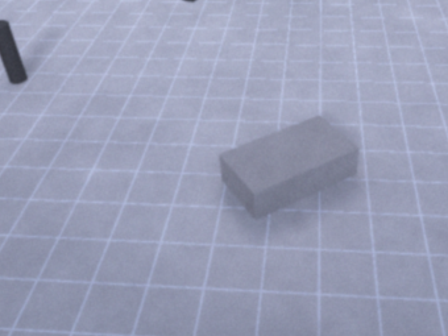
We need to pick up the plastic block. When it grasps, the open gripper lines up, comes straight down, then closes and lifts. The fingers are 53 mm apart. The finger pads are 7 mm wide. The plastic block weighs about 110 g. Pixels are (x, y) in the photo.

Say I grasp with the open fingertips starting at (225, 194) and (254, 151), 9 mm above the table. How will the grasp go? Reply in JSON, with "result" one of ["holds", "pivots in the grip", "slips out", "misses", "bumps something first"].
{"result": "slips out"}
